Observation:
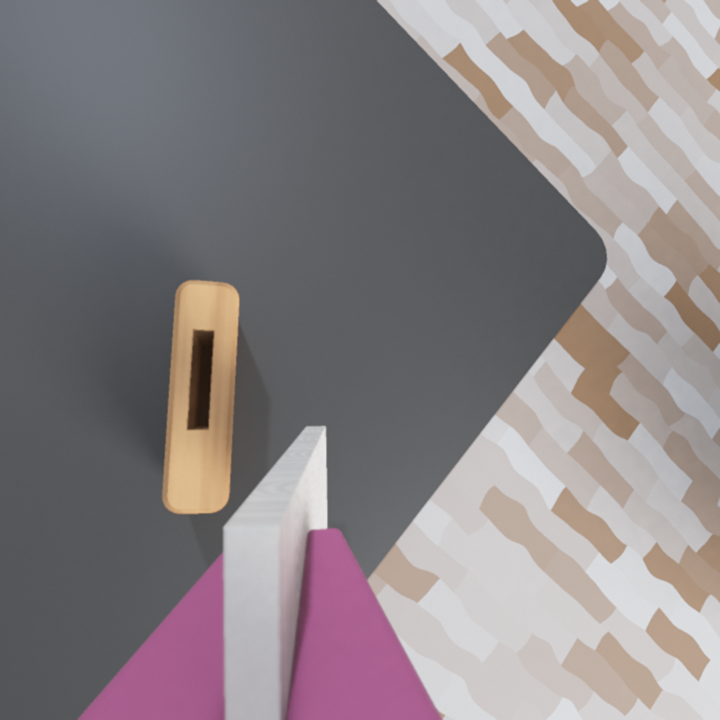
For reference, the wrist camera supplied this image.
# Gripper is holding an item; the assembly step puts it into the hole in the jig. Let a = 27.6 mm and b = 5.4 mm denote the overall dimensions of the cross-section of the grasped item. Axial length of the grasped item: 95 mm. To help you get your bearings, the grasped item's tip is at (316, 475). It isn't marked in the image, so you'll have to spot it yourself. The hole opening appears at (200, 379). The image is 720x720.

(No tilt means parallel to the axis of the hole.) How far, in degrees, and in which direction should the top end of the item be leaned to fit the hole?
13° to the right
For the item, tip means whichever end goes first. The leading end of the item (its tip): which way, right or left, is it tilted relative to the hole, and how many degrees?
Right, 13°
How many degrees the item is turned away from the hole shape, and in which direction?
3° counterclockwise
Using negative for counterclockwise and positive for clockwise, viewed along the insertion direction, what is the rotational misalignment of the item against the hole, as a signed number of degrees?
-3°
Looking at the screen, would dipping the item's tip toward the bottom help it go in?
Yes
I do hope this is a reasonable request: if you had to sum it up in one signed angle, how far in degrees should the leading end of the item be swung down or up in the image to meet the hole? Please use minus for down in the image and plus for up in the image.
-4°
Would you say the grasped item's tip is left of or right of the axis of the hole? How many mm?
right, 32 mm
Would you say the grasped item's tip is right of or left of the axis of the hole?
right
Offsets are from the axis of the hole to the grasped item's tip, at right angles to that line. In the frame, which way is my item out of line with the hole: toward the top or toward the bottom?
bottom
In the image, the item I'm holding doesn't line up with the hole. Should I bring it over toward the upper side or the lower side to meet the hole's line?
upper
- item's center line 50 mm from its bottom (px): (298, 529)
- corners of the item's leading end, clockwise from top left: (306, 426), (325, 426), (327, 525), (308, 525)
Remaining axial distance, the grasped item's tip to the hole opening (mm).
Hard to tell when looking along the axis: about 0 to 15 mm. A look from the side would settle it.
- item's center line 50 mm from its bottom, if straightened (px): (359, 507)
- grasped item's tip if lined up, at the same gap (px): (199, 378)
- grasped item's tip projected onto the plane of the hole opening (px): (314, 473)
